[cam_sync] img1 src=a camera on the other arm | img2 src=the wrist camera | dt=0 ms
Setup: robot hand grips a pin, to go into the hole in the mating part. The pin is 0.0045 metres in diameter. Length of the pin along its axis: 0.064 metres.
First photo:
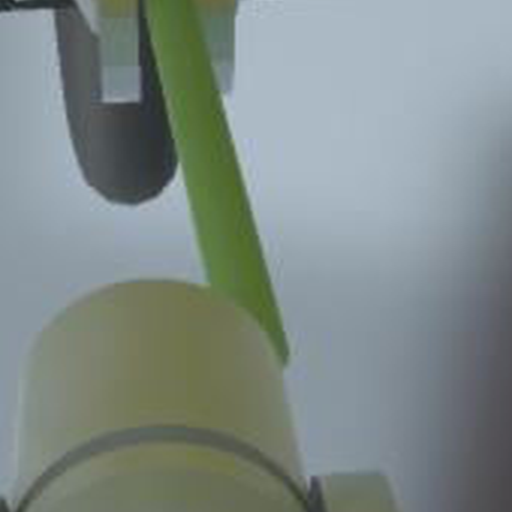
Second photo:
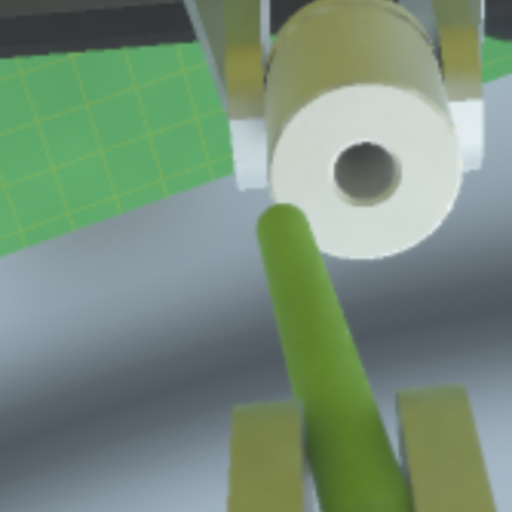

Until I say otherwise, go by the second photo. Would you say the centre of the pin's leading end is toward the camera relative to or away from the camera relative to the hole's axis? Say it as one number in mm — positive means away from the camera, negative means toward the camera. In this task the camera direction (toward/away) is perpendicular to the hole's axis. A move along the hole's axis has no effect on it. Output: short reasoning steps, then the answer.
The second photo: leading end at (282,227), hole at (364,173)
The first photo: leading end at (258,364), hole at (151,396)
Let g be the gap along the axis, d the offset away from the second photo's camera, and s the offset to the right in the second photo
s ≈ -7.5 mm
In the second photo it looks 3.4 mm out along the axis: 0.43 g + 0.9 d + 0.06 s = 3.4
In the first photo it looks 1.7 mm out along the axis: 0.5 g - 0.87 d + 0.01 s = 1.7
Solving: g = 6.0 mm, d = 1.4 mm
So: 1.4
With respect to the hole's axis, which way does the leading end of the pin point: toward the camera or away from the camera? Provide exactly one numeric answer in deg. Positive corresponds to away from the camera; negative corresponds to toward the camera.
13
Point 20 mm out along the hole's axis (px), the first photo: (142,264)
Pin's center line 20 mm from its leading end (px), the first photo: (216,193)
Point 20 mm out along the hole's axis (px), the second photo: (381,285)
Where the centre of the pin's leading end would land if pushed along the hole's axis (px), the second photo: (281,196)
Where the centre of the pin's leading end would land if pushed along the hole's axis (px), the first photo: (267,408)
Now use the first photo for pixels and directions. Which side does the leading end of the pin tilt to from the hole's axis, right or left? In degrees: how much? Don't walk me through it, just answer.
3 degrees right
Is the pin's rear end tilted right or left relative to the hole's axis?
Left
